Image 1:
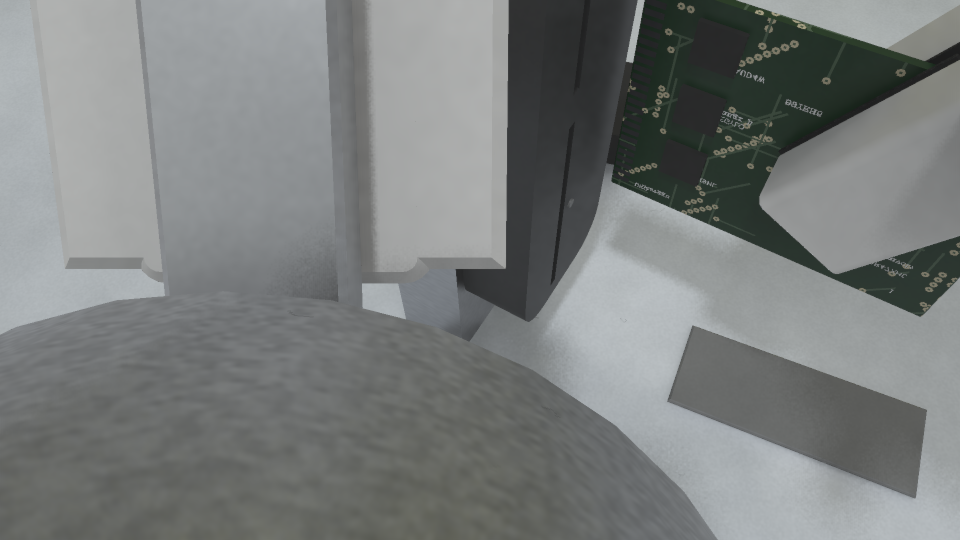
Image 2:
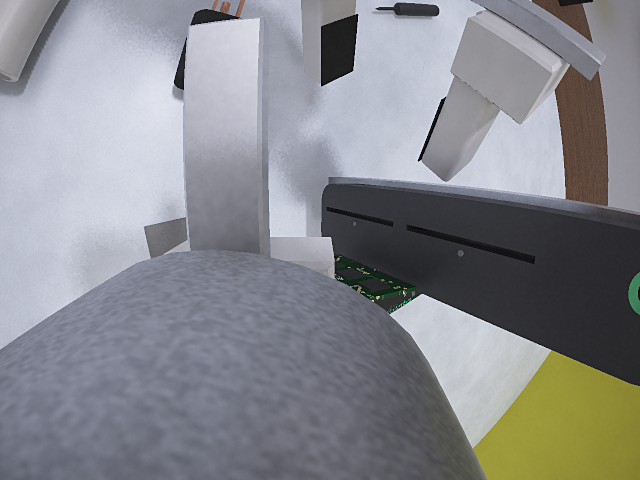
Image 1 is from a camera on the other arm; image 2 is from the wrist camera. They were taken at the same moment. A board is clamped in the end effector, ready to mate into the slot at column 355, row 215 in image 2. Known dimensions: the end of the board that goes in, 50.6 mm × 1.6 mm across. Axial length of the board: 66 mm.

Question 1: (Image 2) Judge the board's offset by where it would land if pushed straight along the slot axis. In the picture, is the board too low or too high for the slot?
It's too low in the picture.

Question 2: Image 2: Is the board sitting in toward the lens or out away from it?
in

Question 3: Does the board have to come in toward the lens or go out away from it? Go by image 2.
out

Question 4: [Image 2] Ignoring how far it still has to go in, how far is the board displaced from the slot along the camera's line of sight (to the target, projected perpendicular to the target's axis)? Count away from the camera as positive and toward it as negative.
-11.1 mm
